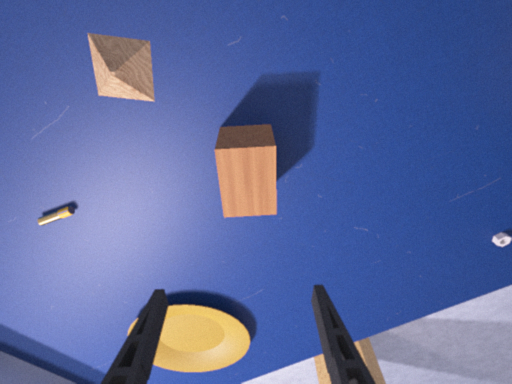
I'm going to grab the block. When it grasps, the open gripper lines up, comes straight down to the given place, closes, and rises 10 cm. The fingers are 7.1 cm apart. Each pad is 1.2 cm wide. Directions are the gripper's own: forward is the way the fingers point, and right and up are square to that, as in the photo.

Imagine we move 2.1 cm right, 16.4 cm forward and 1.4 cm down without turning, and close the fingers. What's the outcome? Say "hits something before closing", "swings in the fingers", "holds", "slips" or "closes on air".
hits something before closing

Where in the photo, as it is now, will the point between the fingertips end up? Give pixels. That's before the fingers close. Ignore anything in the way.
(263, 165)

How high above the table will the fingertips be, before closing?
2.4 cm

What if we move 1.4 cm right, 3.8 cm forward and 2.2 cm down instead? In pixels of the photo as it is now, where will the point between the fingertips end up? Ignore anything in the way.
(263, 265)
